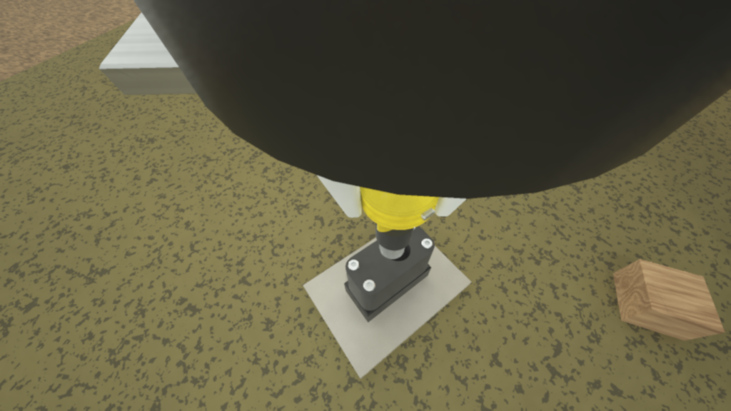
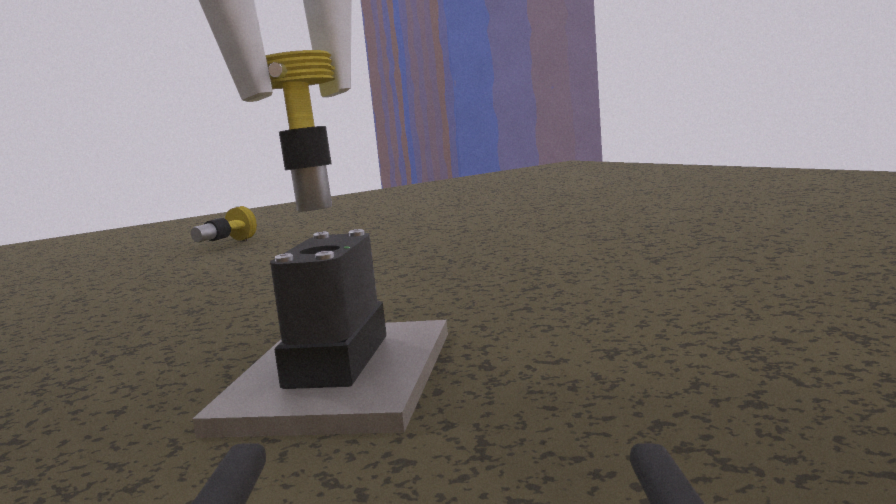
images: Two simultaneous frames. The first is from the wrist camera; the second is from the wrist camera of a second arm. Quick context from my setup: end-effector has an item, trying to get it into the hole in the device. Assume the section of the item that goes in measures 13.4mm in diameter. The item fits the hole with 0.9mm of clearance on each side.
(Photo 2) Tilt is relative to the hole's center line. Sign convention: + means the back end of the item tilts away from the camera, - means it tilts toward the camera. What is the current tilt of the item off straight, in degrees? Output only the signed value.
+3
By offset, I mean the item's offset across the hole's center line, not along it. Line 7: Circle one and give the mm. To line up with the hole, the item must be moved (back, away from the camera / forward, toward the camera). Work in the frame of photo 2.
Forward, toward the camera, 8.0 mm
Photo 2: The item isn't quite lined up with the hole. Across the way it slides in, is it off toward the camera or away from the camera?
away
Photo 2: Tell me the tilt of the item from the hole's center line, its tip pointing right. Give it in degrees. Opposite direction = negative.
1
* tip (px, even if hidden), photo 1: [391, 247]
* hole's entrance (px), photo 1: [397, 249]
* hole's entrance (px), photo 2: [319, 249]
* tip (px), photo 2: [314, 209]
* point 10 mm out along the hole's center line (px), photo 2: [316, 223]
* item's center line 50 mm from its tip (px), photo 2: [294, 75]
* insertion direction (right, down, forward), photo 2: [0.09, 0.98, 0.20]
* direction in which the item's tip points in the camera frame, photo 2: [0.13, 0.98, 0.14]
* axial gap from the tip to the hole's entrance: 14.3 mm
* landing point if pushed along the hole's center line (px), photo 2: [319, 246]
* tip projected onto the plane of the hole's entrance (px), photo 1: [390, 259]
